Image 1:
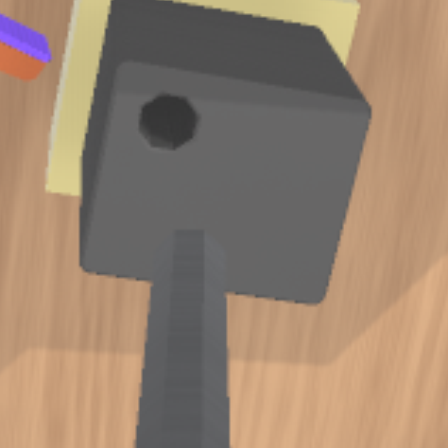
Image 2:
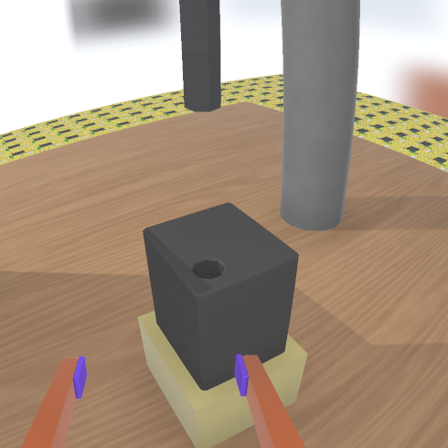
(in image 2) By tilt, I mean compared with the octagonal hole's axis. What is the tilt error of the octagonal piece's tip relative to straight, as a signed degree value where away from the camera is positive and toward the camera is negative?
+5.1°
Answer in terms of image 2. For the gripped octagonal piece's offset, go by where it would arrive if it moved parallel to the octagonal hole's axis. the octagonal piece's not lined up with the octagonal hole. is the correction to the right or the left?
to the left
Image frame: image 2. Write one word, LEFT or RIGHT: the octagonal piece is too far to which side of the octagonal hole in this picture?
RIGHT
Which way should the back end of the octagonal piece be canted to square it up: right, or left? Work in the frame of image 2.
It should be canted left.
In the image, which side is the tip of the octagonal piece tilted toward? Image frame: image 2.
Left
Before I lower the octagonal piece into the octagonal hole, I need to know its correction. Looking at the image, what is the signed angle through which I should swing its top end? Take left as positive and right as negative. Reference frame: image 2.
2.0°
